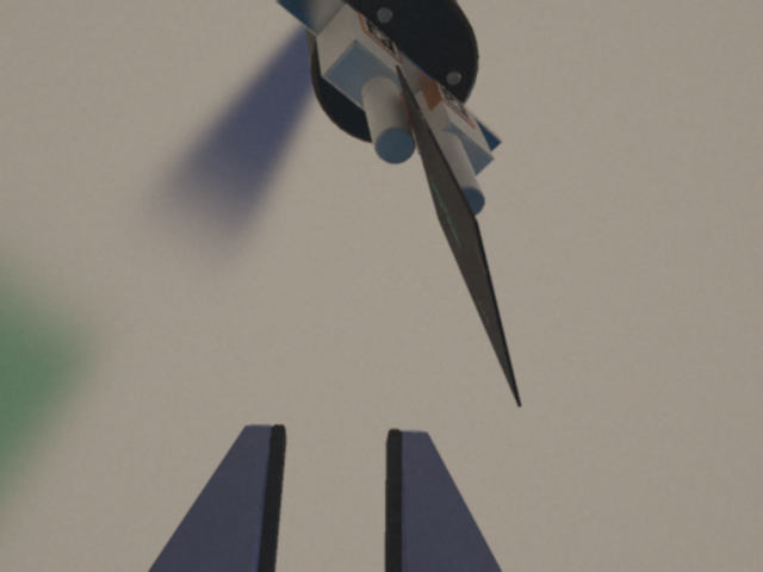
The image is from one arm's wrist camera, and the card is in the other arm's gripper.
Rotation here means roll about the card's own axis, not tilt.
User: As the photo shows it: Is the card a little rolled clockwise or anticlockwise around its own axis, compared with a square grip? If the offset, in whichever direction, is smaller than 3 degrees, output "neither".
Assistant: clockwise
